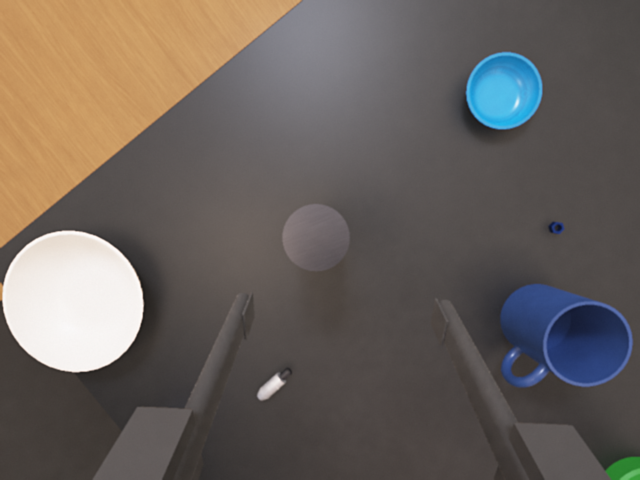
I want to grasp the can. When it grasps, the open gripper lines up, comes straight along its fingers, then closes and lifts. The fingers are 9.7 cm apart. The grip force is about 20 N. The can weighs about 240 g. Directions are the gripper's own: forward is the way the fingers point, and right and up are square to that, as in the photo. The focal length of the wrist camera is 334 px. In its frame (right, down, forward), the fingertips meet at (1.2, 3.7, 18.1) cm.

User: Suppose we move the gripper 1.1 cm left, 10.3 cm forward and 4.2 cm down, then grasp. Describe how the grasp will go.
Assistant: The fingers miss it, and close on air.
